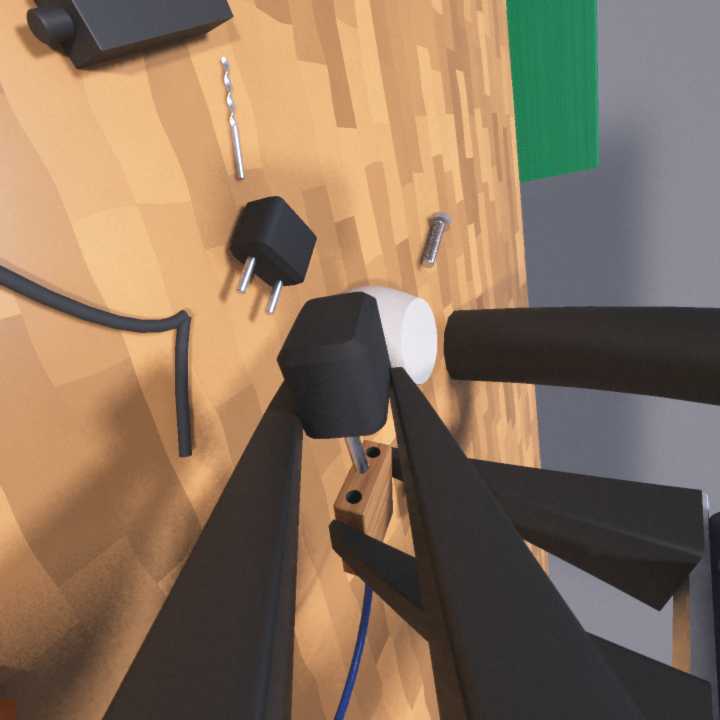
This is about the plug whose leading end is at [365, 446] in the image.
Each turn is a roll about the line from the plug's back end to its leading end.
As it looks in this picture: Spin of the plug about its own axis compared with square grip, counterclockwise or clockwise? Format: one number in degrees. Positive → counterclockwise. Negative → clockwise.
-10
